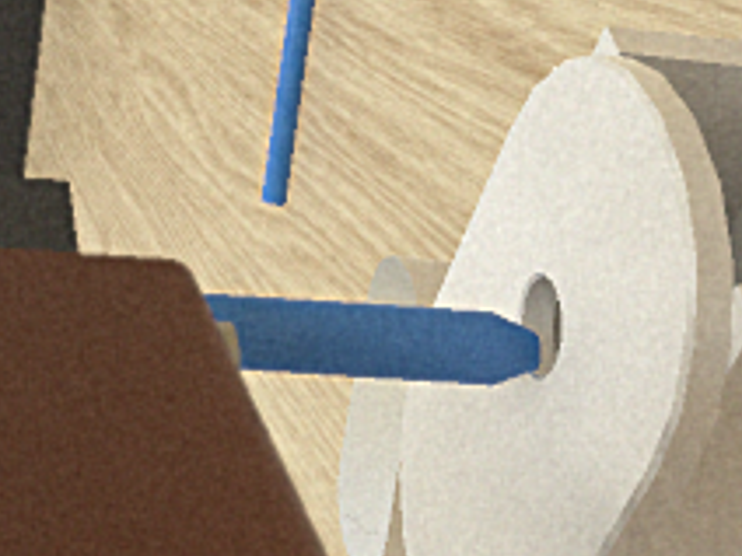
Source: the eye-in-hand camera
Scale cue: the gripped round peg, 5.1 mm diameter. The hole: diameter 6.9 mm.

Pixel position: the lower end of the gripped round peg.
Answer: [533, 350]
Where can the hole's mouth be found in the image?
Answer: [538, 325]
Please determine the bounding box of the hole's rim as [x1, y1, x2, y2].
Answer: [518, 276, 560, 375]
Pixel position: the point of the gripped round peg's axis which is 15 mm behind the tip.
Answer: [323, 337]
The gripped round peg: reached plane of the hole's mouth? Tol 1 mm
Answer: yes
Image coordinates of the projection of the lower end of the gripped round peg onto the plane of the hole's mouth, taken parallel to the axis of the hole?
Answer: [536, 351]
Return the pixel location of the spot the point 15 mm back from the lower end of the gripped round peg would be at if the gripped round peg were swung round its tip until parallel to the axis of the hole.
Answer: [325, 329]
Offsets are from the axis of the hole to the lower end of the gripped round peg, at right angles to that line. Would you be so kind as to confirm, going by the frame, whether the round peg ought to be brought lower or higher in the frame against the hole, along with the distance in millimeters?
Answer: Higher, 1.8 mm
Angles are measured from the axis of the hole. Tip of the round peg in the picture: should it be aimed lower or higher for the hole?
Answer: lower
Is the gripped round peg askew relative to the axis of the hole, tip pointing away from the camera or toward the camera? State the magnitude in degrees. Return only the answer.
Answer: toward, 2 degrees
